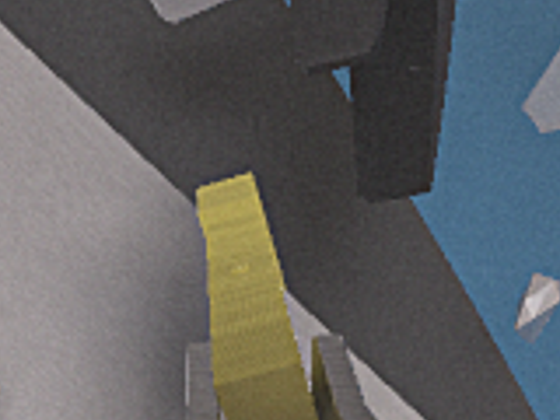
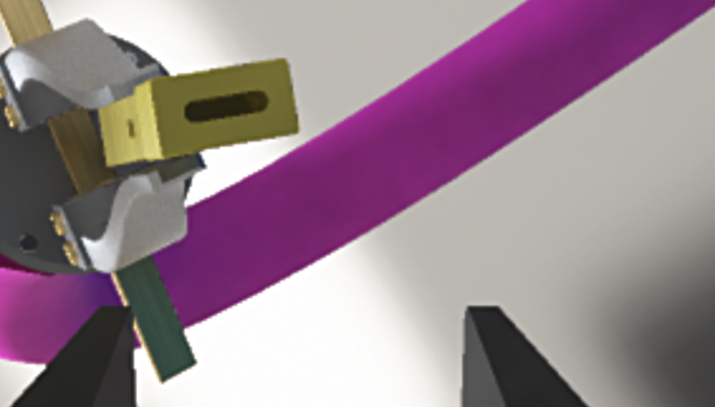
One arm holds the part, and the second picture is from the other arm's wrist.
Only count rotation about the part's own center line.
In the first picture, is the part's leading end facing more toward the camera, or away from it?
away
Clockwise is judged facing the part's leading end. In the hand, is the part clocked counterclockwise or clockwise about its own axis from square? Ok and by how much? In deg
clockwise, 14°
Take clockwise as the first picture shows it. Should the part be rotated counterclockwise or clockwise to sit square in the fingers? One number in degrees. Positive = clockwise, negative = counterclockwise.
14
